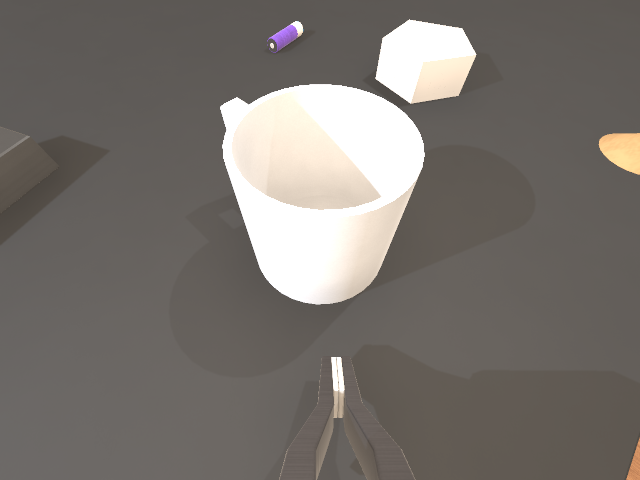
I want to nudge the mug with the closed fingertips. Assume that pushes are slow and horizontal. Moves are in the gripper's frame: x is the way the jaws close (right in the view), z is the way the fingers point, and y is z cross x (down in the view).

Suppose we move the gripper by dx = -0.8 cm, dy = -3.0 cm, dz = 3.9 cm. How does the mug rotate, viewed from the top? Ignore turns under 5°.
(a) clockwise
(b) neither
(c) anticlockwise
b

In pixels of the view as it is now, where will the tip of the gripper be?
[319, 273]

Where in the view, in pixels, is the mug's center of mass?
[313, 204]

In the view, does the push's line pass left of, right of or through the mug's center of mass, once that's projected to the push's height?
Through it

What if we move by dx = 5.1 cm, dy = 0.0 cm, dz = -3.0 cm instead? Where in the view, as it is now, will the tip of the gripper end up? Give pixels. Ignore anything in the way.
[477, 432]

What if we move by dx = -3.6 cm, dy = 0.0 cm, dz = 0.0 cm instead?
[258, 369]
